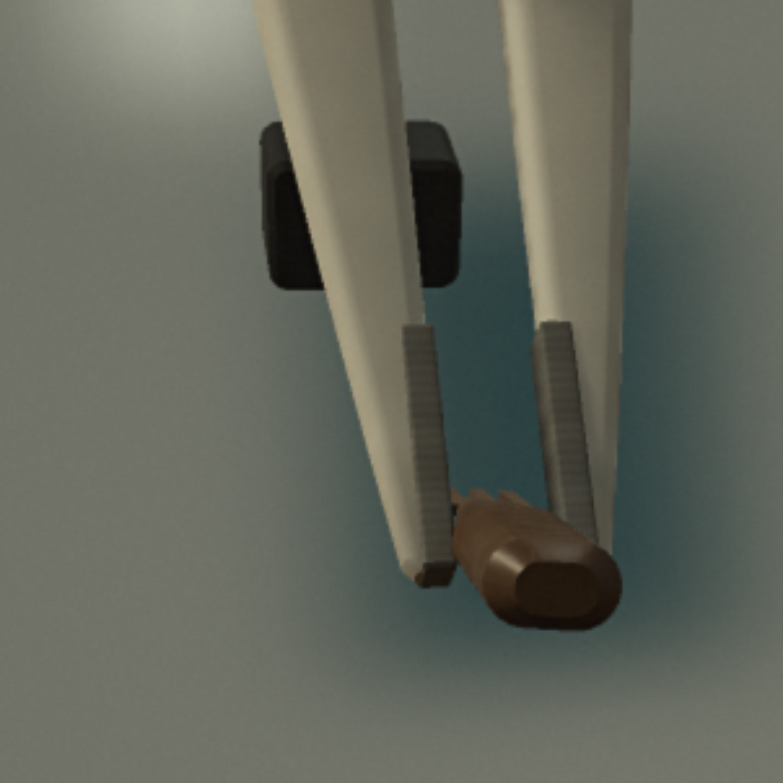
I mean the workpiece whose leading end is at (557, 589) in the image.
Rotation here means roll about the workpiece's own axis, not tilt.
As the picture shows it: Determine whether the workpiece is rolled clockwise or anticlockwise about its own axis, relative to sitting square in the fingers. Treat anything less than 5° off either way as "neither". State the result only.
clockwise
